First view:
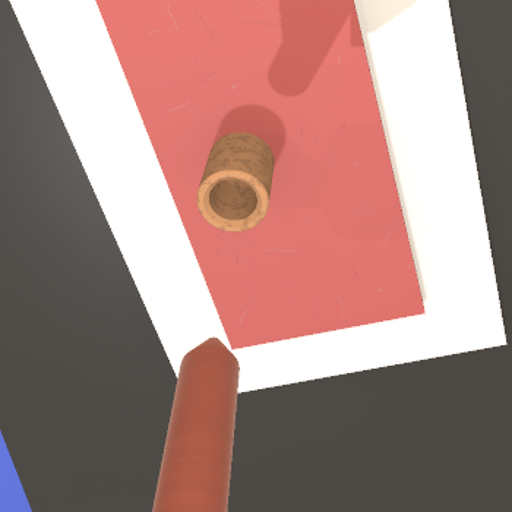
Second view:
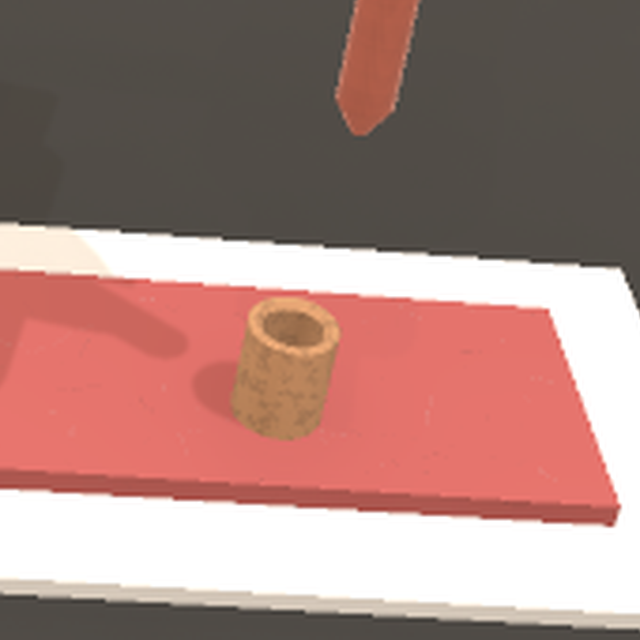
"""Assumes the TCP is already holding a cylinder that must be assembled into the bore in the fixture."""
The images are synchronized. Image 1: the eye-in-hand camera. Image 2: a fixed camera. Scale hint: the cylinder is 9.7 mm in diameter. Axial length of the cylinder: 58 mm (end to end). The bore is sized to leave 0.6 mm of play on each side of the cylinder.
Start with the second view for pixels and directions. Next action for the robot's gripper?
Swing the cylinder's back end 2 degrees nearer to the camera, pivoting on its tip. Move the cylinder 3 mm to the left and 1 mm nearer to the camera. Then guide it straight in.
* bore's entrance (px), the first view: (232, 202)
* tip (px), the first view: (213, 342)
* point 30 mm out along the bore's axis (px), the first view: (213, 290)
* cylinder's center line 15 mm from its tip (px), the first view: (203, 413)
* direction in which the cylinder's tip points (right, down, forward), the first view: [-0.04, -0.42, 0.91]
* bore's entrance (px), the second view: (294, 324)
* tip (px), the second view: (358, 132)
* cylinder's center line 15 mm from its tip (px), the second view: (376, 53)
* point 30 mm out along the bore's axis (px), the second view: (326, 181)
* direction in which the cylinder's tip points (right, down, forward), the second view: [-0.14, 0.87, 0.47]
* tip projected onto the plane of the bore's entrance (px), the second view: (314, 324)
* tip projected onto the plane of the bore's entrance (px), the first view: (238, 215)
